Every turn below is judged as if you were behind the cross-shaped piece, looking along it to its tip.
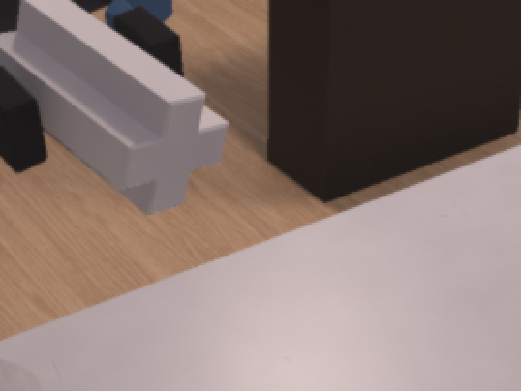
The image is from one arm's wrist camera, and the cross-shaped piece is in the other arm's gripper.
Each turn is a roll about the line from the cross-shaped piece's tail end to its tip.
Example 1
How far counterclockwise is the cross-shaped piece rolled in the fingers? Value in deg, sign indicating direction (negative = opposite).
18
